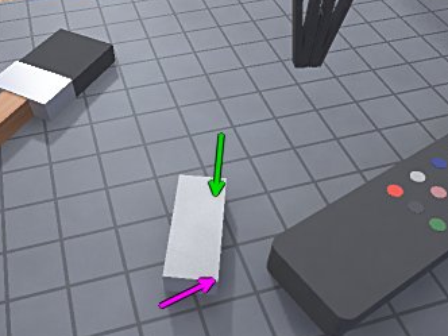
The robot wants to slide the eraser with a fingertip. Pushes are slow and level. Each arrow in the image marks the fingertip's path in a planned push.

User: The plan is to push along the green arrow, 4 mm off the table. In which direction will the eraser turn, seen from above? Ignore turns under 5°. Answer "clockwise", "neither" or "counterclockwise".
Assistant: neither
